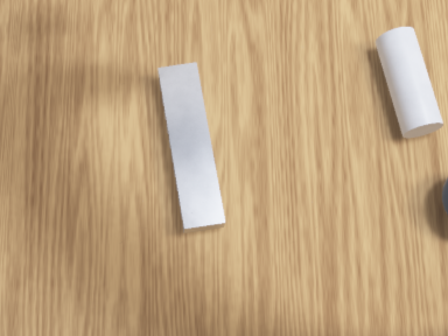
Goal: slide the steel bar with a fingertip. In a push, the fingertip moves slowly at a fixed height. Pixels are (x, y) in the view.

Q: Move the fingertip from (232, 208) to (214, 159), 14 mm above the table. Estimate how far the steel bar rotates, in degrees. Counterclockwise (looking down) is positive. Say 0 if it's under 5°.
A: 0
